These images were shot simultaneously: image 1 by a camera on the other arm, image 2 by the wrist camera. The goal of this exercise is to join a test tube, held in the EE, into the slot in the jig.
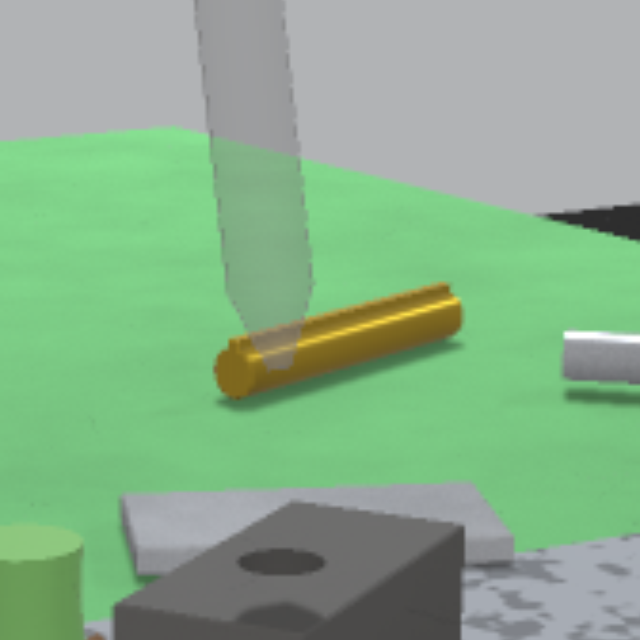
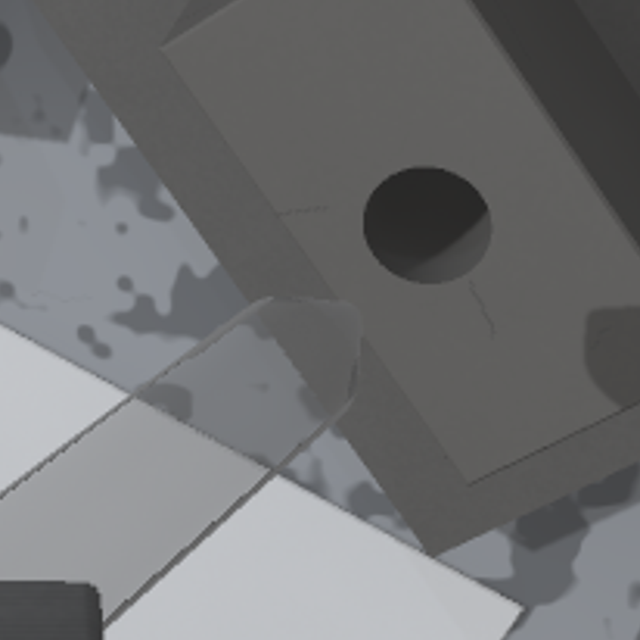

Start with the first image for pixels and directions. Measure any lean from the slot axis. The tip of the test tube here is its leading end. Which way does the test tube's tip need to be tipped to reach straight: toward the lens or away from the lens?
Away from the lens, by 16.6°.
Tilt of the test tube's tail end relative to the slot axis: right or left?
Left
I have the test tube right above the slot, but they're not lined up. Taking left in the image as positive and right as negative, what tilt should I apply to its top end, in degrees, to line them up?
-7.0°
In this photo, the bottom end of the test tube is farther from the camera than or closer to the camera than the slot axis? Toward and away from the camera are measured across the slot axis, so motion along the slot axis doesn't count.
Farther
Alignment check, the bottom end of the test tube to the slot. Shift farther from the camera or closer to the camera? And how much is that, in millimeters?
Closer, 5 mm
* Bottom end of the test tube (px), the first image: [279, 368]
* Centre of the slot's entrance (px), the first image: [281, 562]
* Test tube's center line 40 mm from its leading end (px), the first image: [244, 52]
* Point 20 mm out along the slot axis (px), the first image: [283, 413]
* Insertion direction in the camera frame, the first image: [0.00, 0.91, 0.42]
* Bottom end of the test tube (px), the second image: [346, 317]
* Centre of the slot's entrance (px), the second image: [426, 226]
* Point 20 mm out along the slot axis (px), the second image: [405, 318]
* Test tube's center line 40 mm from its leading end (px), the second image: [97, 523]
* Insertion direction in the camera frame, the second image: [0.28, -0.36, 0.89]
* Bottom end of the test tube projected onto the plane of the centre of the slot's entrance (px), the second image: [380, 204]
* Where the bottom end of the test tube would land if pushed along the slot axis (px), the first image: [277, 551]
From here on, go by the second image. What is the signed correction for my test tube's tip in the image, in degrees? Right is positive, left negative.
-17.9°
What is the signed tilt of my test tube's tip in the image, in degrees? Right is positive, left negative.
17.9°
